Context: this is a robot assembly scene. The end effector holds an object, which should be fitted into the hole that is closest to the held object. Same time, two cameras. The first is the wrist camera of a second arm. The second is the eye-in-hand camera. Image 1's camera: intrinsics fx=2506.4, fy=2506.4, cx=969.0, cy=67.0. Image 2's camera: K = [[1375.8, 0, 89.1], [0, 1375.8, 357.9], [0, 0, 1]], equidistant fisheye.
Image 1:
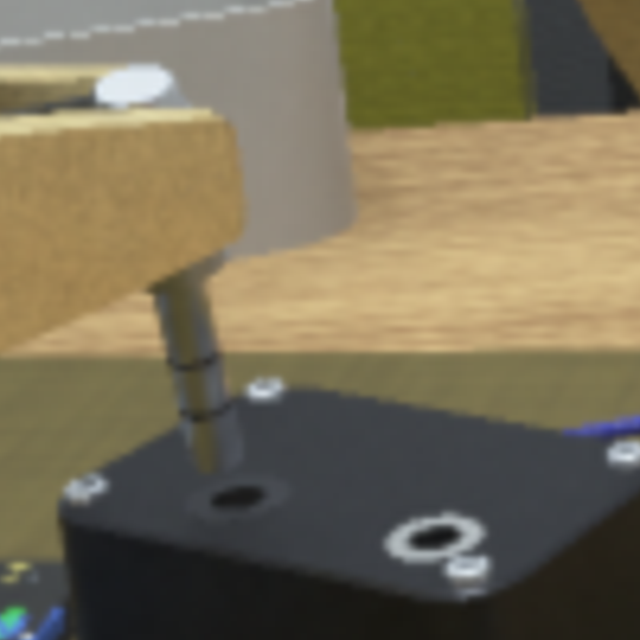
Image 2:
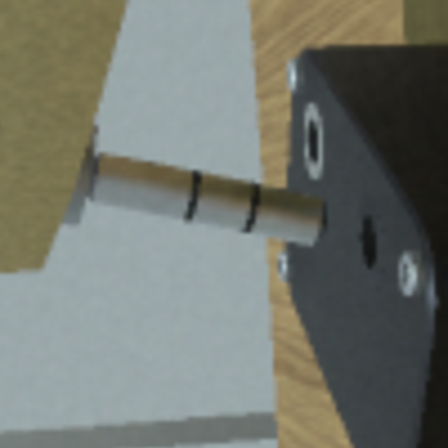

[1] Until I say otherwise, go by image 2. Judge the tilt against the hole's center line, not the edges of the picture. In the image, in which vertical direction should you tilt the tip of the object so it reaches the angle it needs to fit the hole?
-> Up

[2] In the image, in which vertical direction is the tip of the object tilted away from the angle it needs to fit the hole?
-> Down

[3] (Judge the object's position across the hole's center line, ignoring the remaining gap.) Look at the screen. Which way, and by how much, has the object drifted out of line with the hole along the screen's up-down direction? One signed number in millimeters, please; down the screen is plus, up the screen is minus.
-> -3 mm
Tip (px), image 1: [219, 462]
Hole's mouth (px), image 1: [238, 498]
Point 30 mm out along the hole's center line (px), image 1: [206, 272]
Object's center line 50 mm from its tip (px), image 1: [139, 114]
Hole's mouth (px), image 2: [369, 242]
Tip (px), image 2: [322, 222]
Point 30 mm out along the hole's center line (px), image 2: [134, 255]
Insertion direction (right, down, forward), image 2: [1.00, -0.07, 0.07]
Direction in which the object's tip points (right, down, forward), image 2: [0.98, 0.18, 0.08]
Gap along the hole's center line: 6 mm
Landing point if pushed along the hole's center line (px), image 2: [370, 219]
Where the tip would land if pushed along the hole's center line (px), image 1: [225, 508]
